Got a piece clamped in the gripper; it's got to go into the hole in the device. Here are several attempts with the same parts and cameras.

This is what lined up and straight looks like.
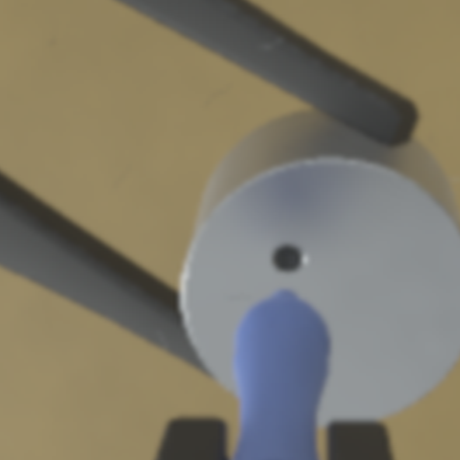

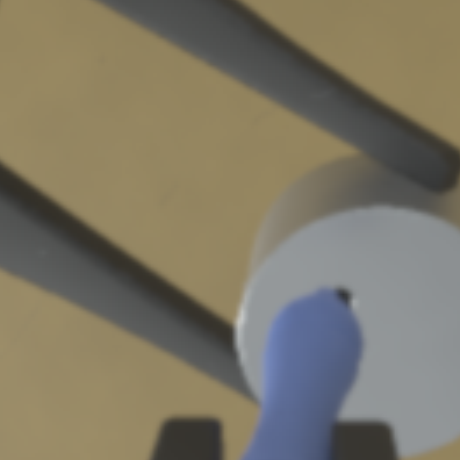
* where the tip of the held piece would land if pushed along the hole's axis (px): [329, 242]
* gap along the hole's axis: 18.9 mm

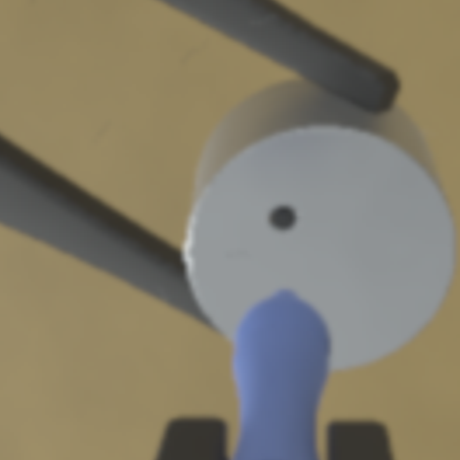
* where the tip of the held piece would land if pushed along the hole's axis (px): [282, 206]
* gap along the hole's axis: 29.8 mm

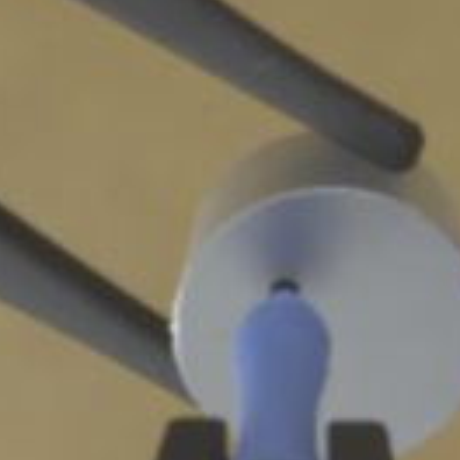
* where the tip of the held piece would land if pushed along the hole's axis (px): [285, 294]
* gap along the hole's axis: 2.6 mm

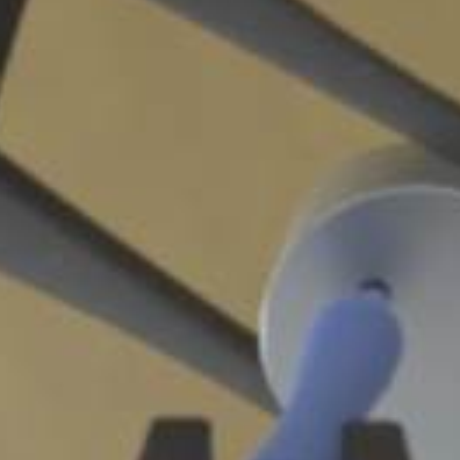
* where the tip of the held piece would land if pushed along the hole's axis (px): [374, 295]
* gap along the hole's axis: 2.4 mm

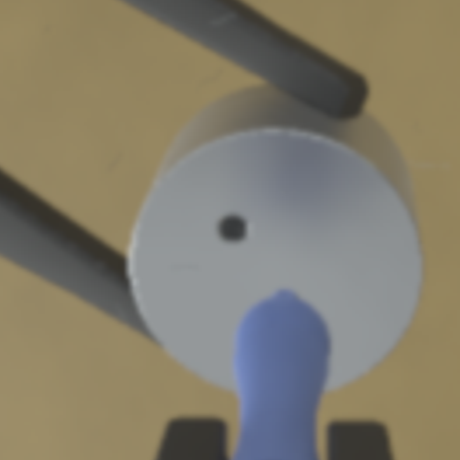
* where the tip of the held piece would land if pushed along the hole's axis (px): [290, 252]
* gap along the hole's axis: 16.1 mm

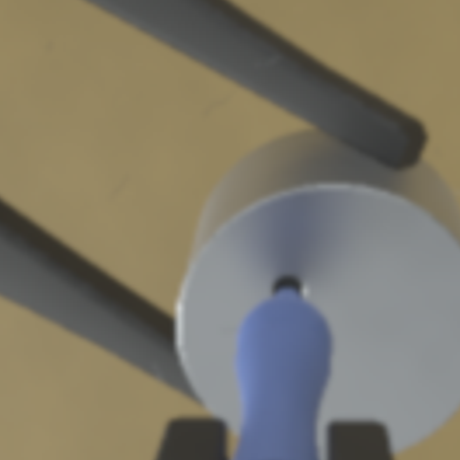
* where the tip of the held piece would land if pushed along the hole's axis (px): [288, 290]
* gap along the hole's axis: 3.6 mm

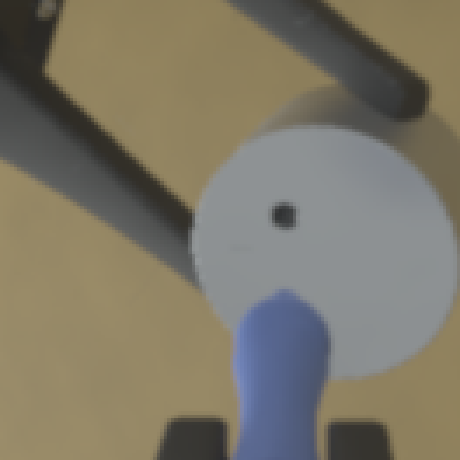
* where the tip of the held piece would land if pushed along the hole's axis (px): [337, 221]
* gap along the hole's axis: 27.9 mm
